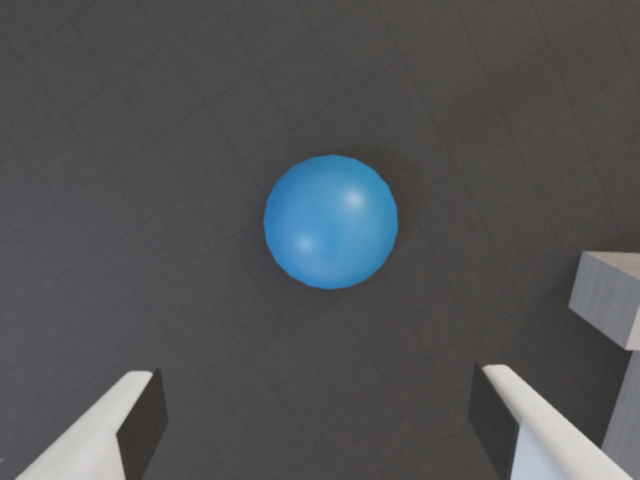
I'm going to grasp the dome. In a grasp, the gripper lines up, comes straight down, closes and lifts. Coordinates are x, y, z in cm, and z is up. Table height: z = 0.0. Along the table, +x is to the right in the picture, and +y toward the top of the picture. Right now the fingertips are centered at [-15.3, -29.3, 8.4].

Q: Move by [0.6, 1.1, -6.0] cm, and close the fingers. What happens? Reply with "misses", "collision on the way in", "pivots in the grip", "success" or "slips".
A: slips
